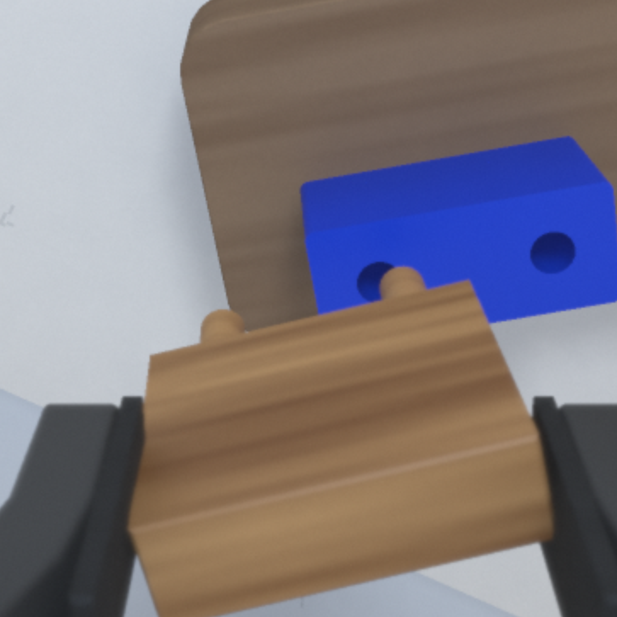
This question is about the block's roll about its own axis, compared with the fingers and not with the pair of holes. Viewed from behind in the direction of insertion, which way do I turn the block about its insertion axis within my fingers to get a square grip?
Clockwise

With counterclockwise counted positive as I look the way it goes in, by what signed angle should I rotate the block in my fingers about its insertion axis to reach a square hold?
-13.2°

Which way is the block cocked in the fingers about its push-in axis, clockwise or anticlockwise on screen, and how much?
anticlockwise, 13.2°

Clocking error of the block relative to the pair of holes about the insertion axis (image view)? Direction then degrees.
CCW 3.4 deg

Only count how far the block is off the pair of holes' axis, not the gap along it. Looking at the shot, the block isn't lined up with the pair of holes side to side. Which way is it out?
Left

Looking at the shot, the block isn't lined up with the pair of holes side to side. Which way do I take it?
Right

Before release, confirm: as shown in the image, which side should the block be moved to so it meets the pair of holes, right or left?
Right
